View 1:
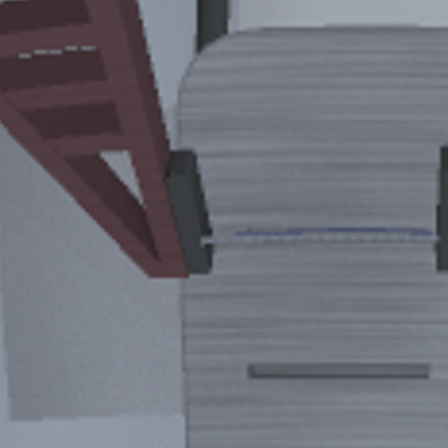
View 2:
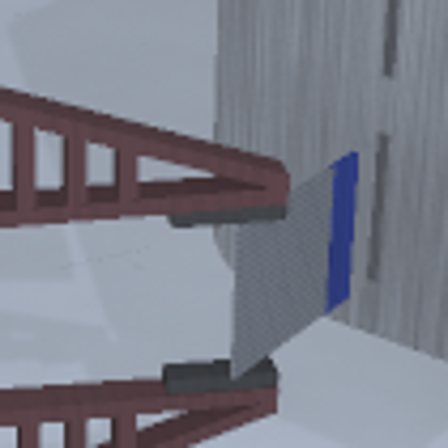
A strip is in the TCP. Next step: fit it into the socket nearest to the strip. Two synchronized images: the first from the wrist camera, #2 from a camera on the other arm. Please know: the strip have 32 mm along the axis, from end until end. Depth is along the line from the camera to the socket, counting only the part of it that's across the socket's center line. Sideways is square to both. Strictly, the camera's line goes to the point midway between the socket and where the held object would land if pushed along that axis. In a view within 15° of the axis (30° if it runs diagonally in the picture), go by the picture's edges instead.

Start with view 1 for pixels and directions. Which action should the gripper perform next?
It's lined up and straight, so push it straight in.
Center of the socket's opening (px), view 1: [338, 235]
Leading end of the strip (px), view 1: [337, 233]
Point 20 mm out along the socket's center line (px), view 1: [328, 237]
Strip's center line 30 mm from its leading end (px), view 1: [320, 237]
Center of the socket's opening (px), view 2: [376, 209]
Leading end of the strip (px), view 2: [366, 215]
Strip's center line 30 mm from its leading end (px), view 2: [245, 298]
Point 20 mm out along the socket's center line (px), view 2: [298, 262]
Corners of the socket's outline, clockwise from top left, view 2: [376, 132], [387, 135], [376, 283], [365, 279]
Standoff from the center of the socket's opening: 2.5 mm
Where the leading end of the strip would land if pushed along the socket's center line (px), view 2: [375, 208]
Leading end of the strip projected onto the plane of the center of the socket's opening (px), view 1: [338, 233]
